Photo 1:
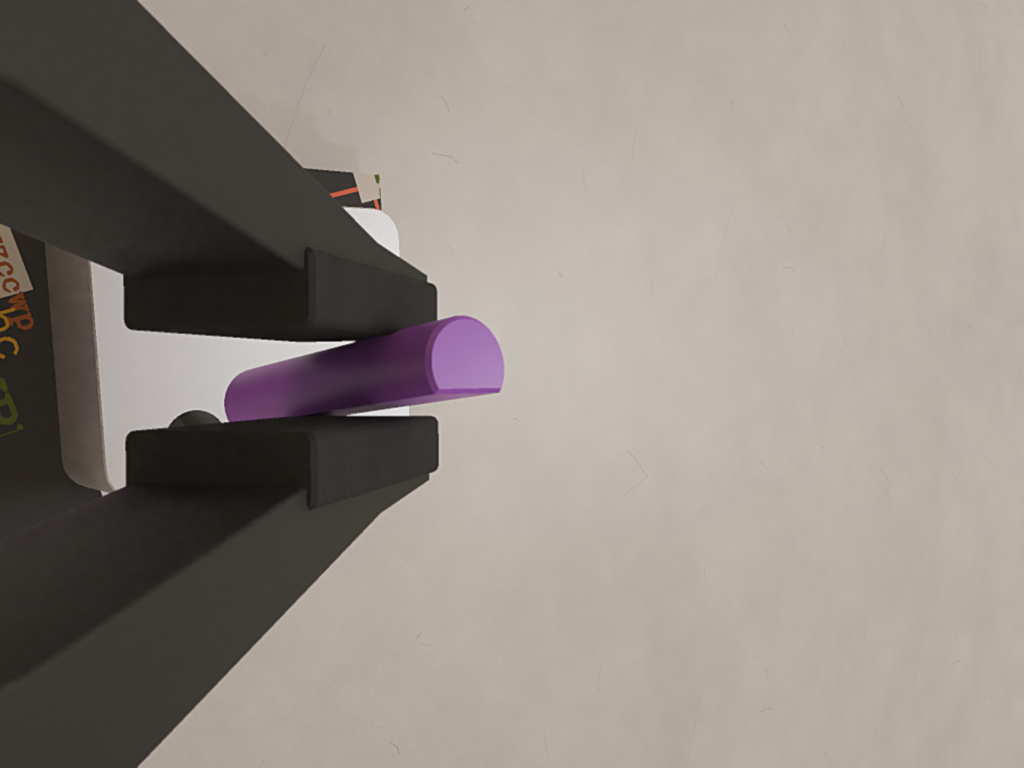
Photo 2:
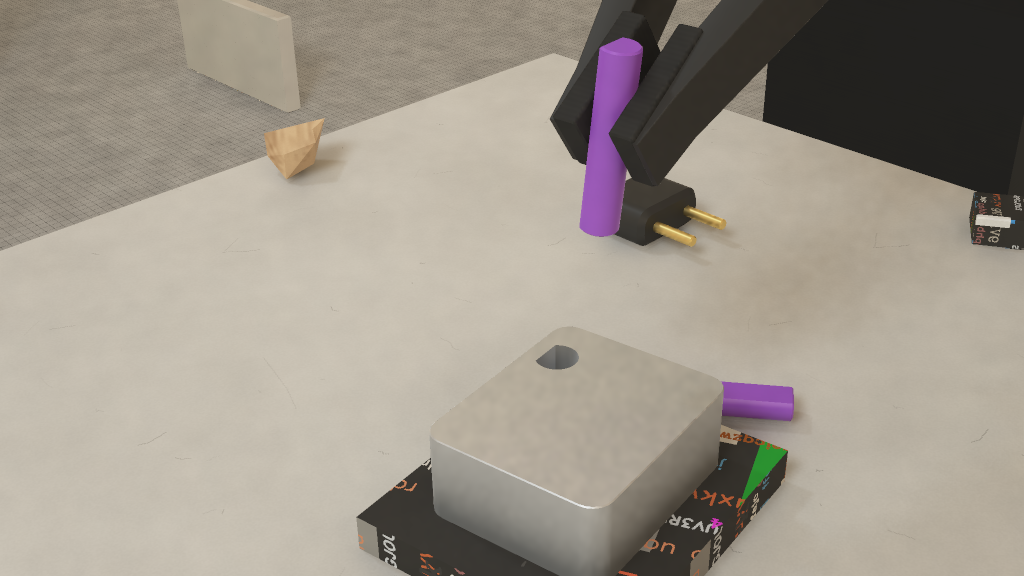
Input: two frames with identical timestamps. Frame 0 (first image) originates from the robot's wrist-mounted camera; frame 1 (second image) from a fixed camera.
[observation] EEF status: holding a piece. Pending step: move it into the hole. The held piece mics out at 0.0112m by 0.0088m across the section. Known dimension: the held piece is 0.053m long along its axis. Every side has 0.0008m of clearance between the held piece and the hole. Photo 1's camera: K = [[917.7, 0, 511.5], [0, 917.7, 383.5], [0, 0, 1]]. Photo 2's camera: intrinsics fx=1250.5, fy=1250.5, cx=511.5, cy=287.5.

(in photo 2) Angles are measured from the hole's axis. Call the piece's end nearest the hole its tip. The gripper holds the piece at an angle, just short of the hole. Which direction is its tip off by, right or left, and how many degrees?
Left, 5 degrees
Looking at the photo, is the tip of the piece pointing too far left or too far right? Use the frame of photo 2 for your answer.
It's pointing too far left.
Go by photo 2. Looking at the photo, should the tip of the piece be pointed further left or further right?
It should be pointed further right.
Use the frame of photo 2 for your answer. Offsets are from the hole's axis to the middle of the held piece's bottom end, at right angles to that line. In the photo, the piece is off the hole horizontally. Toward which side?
The right side
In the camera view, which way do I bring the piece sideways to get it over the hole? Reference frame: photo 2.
To the left
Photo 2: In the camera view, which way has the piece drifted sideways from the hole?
To the right
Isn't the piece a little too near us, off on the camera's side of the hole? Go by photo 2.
No
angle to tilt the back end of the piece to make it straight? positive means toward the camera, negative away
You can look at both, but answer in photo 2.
-3°
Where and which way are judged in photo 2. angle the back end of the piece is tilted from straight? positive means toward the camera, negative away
+3°
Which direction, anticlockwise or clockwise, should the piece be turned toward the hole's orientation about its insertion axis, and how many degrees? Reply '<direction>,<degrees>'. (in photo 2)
anticlockwise,4
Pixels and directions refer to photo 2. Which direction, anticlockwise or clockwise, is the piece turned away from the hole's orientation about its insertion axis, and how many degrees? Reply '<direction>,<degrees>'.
clockwise,4
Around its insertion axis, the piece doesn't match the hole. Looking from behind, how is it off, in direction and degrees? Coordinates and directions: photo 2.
Clockwise by 4°
